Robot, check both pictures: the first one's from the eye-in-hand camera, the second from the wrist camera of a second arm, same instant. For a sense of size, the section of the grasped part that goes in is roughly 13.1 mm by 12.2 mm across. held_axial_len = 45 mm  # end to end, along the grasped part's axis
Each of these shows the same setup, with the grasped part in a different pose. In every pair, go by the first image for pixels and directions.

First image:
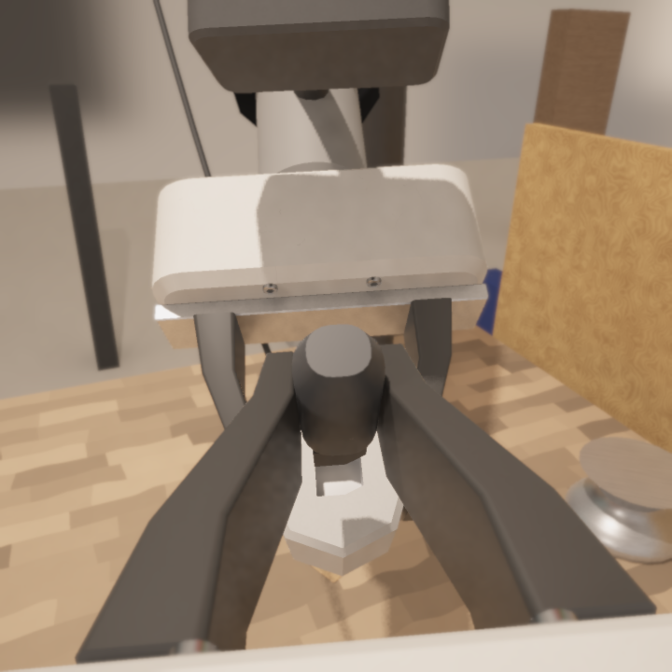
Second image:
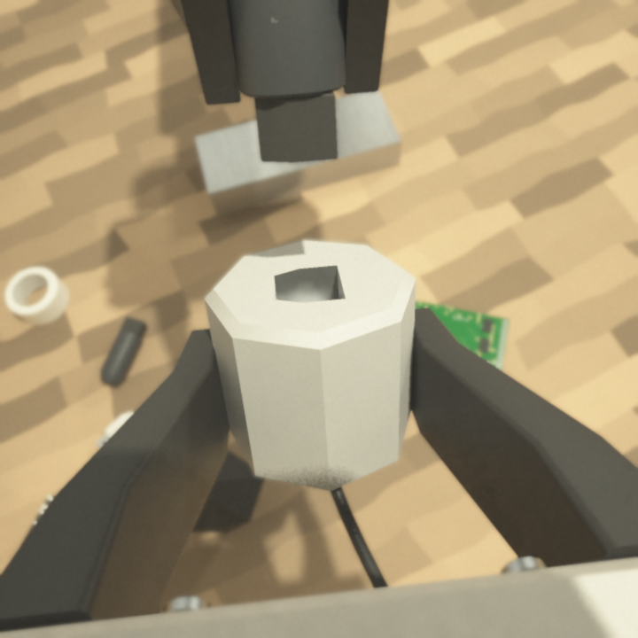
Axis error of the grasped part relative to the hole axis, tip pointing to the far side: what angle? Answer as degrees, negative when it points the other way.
0.0

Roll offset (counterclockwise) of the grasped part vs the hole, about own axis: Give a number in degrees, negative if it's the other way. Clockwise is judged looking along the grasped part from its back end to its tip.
0.0
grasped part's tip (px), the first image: (338, 438)
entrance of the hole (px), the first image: (338, 469)

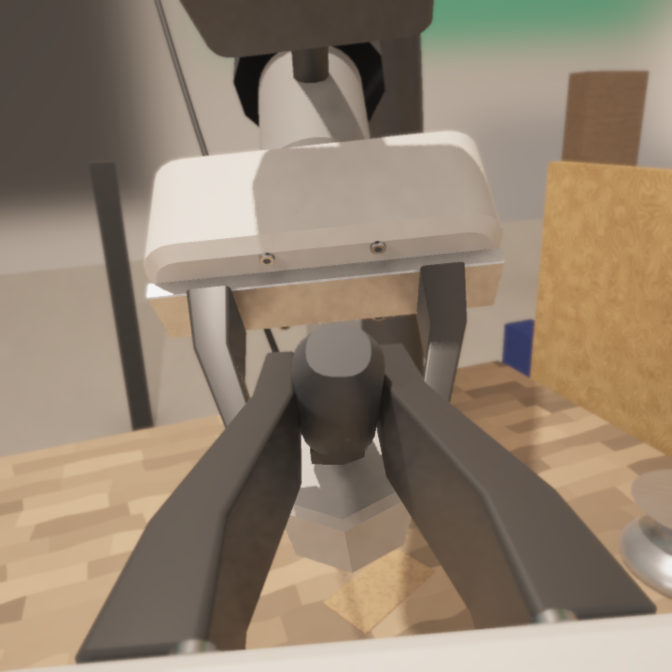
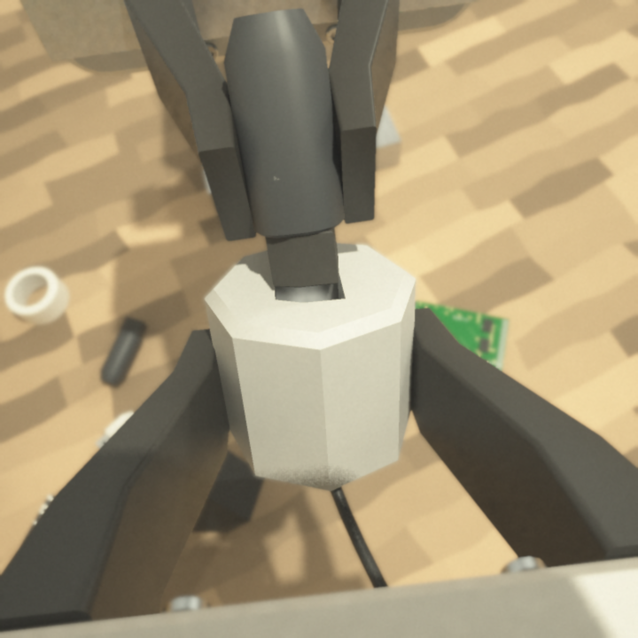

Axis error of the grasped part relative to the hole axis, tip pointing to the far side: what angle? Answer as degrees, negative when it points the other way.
7.1

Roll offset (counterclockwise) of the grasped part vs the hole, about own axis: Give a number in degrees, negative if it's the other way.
-5.8
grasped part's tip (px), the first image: (338, 438)
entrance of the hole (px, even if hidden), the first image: (338, 435)

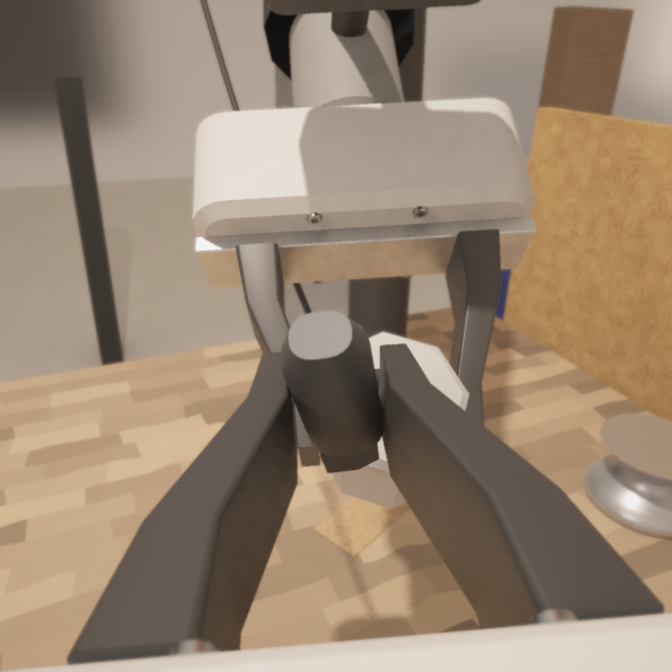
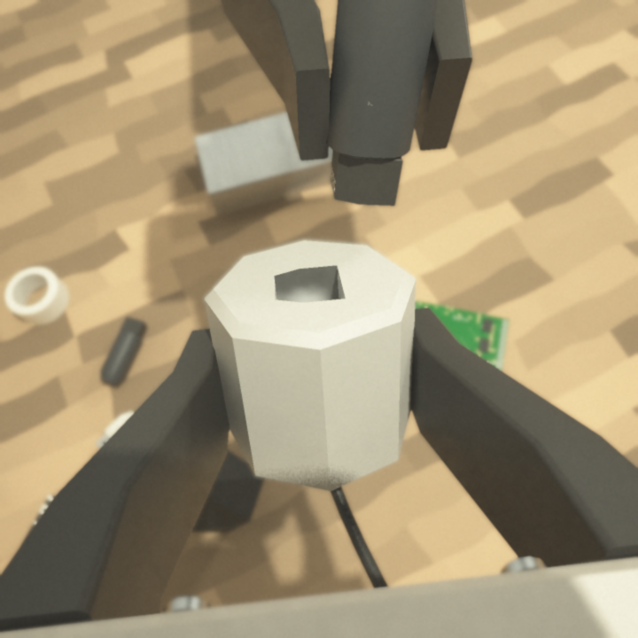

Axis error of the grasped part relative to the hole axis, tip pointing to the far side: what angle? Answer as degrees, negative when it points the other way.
-4.8

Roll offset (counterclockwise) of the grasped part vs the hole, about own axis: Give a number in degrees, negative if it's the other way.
0.0
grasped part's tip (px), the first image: (351, 444)
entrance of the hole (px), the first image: (393, 390)
